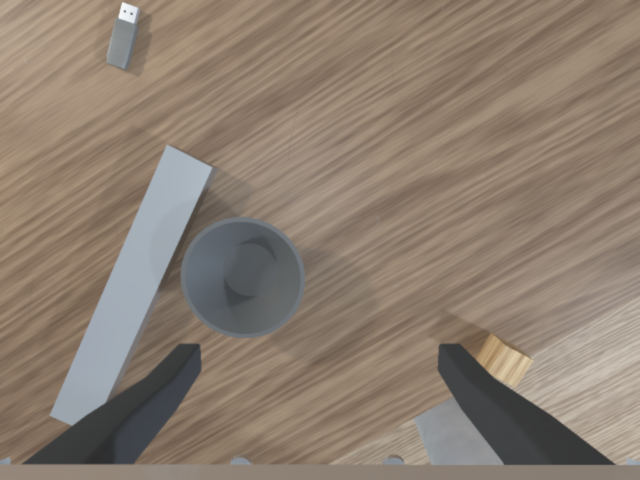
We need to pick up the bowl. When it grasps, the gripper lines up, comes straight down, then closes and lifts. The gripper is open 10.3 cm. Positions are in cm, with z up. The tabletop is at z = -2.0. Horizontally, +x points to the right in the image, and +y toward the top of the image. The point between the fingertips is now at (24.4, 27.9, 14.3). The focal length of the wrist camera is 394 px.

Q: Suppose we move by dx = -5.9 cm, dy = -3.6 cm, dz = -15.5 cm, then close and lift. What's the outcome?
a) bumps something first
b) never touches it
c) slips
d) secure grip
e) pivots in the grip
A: c
